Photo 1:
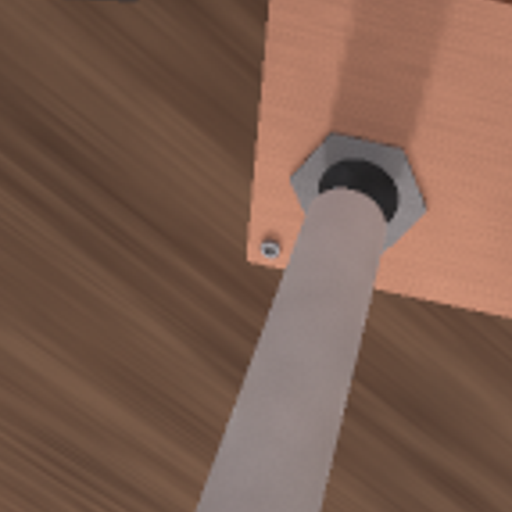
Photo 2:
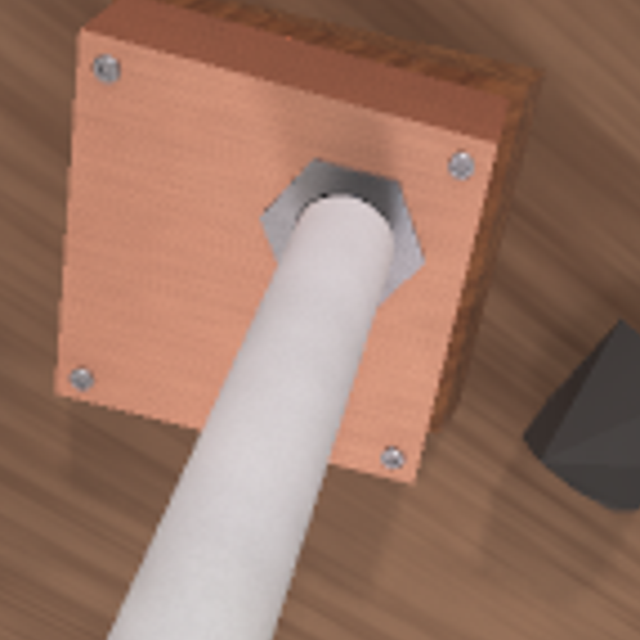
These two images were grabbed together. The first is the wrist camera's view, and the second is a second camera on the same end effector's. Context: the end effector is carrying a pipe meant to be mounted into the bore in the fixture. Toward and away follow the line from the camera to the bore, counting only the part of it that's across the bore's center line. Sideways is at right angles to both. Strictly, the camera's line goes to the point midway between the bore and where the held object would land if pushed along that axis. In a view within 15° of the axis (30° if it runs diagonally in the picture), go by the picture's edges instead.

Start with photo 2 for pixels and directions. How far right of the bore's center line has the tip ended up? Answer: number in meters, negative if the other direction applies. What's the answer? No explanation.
0.0005
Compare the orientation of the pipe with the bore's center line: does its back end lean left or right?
right
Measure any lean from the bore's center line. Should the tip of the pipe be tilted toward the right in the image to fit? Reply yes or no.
yes
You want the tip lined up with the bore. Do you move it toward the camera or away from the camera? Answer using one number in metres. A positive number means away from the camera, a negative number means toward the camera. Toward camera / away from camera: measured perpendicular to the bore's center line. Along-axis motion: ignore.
0.0036
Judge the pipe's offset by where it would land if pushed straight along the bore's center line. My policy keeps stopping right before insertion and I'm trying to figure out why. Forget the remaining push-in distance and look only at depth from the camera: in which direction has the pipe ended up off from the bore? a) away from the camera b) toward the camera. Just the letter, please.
b
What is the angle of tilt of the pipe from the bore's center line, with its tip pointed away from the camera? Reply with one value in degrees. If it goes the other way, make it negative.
-4
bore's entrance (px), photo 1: (358, 196)
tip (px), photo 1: (346, 226)
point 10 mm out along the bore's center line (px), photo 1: (352, 218)
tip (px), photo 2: (344, 243)
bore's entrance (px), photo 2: (342, 240)
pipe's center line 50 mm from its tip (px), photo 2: (287, 391)
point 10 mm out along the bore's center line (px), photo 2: (332, 261)
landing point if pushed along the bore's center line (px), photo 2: (352, 225)
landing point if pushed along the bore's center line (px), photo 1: (350, 207)
